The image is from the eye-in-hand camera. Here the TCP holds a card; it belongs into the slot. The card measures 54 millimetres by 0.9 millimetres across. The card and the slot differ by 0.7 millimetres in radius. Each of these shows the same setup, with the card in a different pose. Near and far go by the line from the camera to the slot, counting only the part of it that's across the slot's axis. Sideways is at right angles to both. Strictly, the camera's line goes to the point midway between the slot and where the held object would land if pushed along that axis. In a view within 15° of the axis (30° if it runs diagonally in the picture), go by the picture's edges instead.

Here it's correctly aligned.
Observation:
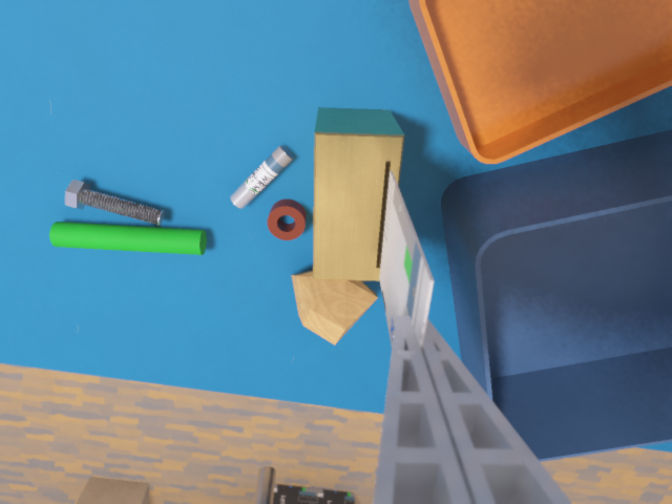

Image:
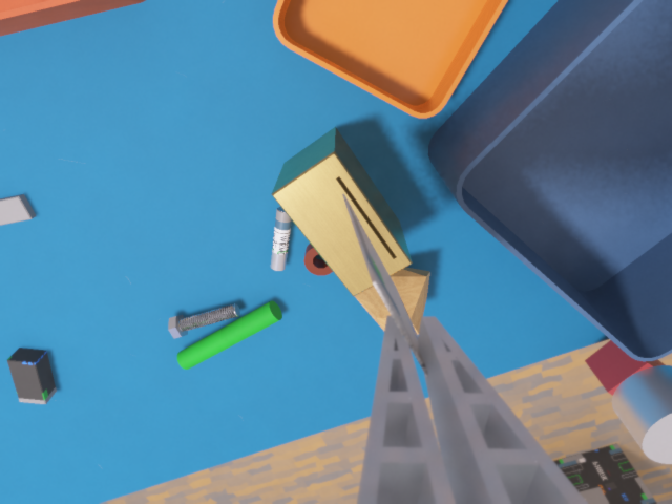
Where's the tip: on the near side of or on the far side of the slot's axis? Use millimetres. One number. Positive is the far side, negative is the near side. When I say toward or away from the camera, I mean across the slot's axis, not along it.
-0.5
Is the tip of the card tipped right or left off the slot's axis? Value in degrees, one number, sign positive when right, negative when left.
-6
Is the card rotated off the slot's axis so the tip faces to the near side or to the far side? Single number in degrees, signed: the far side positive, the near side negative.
4
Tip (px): [370, 243]

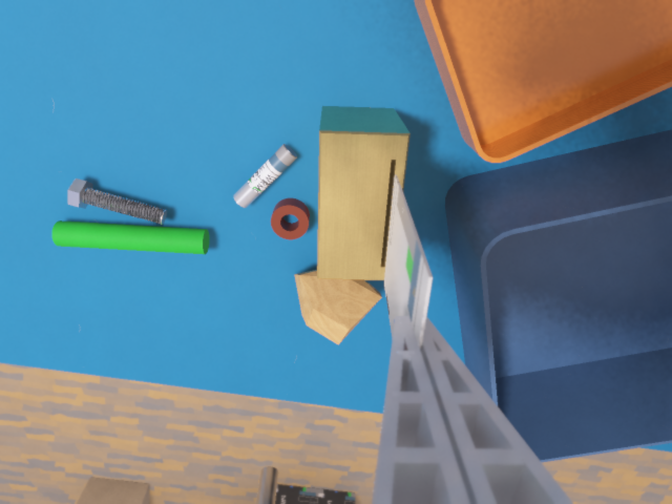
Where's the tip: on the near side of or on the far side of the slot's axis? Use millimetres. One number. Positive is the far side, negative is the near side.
3.0
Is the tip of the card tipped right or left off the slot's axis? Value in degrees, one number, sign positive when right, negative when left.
1
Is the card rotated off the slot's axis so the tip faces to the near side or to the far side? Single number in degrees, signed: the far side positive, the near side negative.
2
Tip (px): [390, 232]

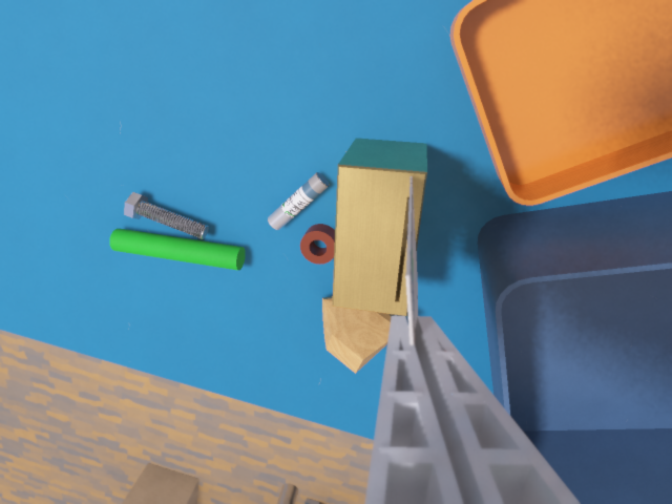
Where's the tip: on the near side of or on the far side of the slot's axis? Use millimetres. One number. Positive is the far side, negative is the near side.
-10.7
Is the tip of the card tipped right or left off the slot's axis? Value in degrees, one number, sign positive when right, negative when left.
-1
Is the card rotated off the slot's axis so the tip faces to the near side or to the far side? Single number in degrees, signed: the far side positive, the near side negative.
0
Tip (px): [414, 233]

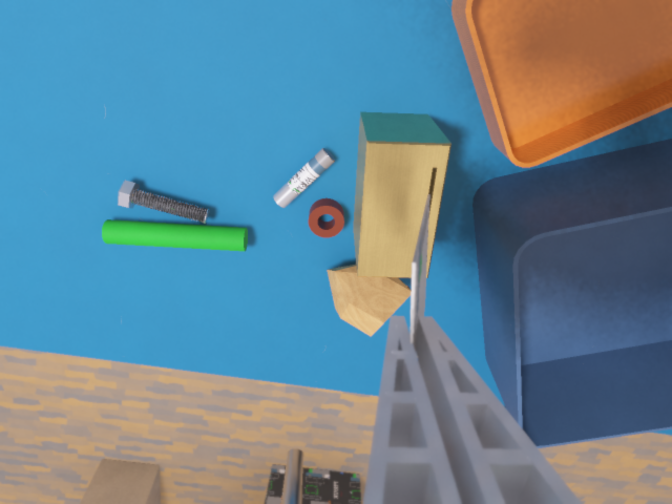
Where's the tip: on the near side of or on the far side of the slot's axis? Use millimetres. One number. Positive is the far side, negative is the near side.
1.8
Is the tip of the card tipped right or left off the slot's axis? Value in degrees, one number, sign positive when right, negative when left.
9
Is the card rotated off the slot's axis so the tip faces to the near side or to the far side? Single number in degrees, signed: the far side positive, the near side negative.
16
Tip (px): [426, 252]

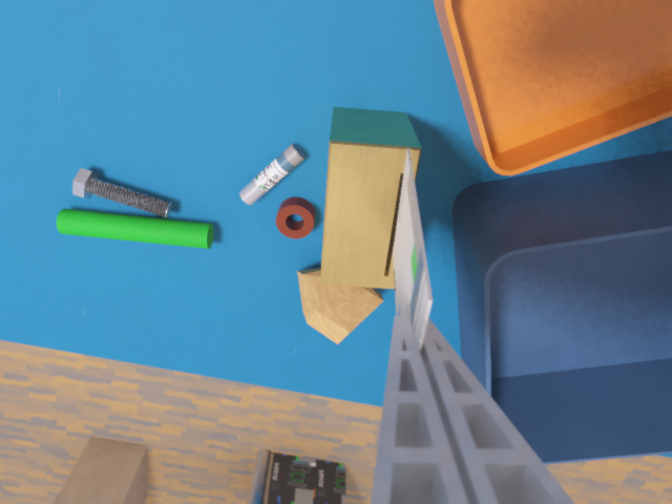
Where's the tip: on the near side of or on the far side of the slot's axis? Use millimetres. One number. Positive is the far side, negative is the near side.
-14.1
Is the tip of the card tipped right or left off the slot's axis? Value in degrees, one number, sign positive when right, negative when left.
4
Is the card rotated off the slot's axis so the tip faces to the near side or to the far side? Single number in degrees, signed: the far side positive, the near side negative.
-5
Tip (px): [400, 205]

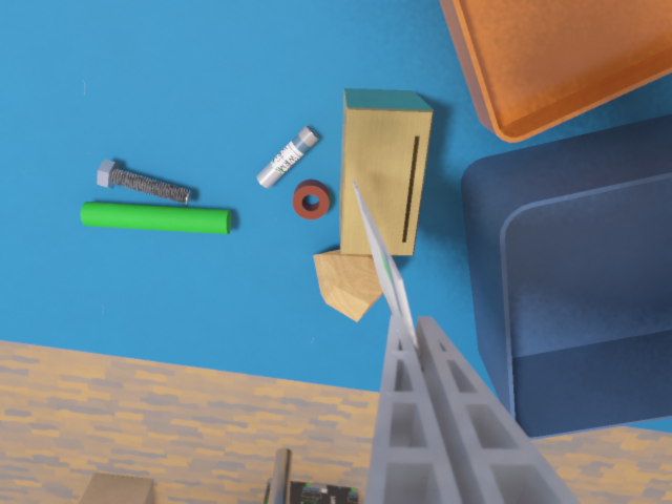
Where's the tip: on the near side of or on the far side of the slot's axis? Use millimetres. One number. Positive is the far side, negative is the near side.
4.2
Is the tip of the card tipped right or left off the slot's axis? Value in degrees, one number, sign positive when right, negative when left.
-6
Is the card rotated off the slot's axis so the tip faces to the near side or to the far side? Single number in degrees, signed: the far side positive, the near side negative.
1
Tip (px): [368, 235]

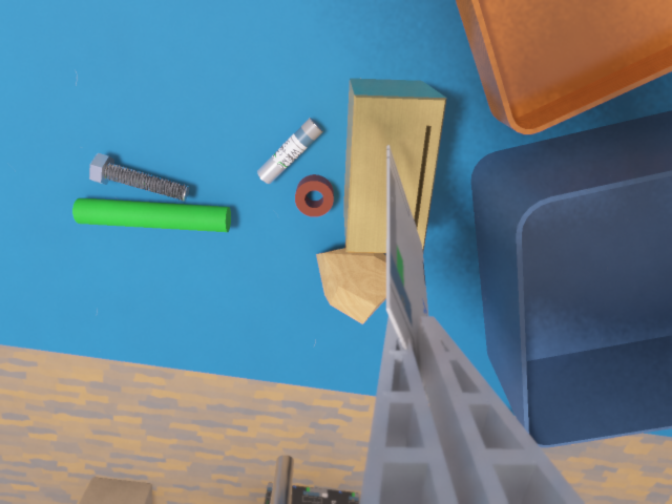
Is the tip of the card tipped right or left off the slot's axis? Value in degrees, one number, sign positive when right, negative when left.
11
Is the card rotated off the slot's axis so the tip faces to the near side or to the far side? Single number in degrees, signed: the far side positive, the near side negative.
-8
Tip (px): [406, 199]
